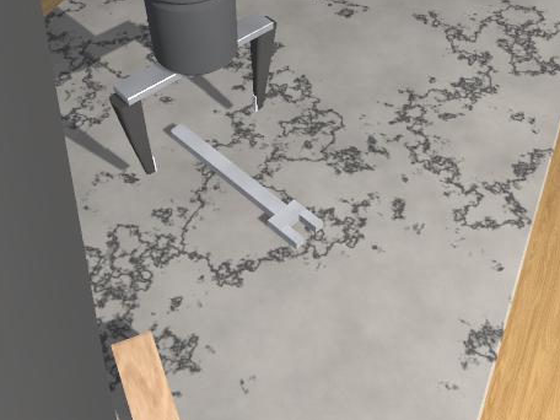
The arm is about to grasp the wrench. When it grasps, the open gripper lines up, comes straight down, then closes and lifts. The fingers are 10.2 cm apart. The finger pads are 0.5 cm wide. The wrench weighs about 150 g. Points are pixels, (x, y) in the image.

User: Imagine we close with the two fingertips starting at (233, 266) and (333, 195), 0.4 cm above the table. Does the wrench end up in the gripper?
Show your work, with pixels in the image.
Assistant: Way in: clear.
The fingers overlap it by 0.4 cm from their tips.
Width at the pads: 2.8 cm
Once gripped, the pads press on it head-on.
Weight: about 150 g
Center of mass: (244, 183), 5.6 cm horizontally from the middle of where it's gripped
The pads can hold that.
Answer: Yes
